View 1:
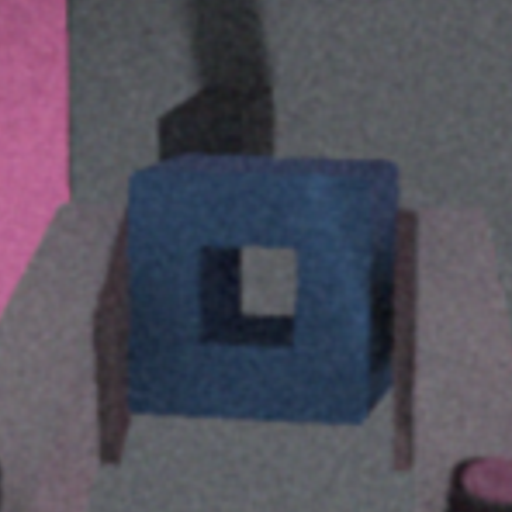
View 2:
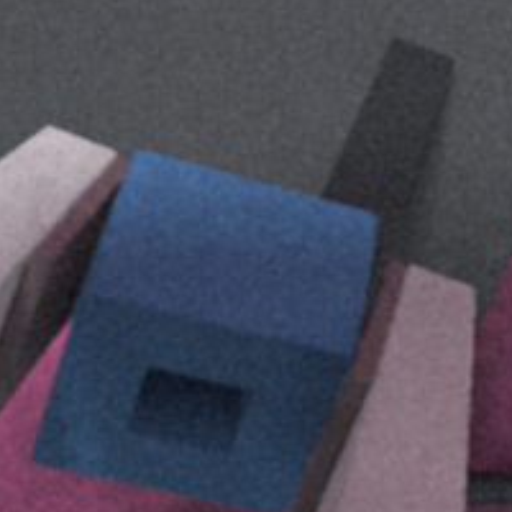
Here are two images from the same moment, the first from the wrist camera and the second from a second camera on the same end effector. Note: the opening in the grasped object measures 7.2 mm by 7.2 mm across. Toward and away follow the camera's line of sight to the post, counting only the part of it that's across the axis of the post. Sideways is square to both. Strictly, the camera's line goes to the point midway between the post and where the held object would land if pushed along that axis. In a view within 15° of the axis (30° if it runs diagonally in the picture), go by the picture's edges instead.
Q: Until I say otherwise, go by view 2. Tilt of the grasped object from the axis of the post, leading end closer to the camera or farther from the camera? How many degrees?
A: 0°
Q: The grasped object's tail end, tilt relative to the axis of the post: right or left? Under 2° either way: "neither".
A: Right
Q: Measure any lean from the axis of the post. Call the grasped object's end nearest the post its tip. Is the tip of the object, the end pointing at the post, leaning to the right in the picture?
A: No
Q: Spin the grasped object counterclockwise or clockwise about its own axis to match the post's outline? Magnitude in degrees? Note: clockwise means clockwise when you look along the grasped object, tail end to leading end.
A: Counterclockwise, 1°
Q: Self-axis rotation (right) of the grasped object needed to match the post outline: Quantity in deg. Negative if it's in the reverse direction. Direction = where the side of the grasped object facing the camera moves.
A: -1
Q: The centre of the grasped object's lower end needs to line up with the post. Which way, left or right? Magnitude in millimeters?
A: Right, 7.6 mm
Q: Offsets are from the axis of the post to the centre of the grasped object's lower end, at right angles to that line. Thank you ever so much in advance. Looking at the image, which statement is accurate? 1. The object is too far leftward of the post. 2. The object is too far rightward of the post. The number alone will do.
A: 1
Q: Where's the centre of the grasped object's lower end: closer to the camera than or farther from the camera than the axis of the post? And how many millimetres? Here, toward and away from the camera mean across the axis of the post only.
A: Closer, 8.1 mm
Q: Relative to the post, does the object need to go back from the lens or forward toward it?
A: Back from the lens, 8.1 mm.
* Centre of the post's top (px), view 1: [199, 159]
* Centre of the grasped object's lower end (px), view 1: [286, 270]
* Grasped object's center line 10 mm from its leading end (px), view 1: [258, 288]
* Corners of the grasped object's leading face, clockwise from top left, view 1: [177, 153], [400, 159], [397, 388], [175, 377]
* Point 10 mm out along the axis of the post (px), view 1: [186, 172]
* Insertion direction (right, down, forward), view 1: [0.03, -0.03, 1.00]
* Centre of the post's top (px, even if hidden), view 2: [303, 341]
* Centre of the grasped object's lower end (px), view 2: [230, 263]
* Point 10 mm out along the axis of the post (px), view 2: [263, 435]
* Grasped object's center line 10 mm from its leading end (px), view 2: [202, 365]
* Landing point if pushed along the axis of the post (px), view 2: [243, 236]
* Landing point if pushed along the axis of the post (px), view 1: [289, 264]
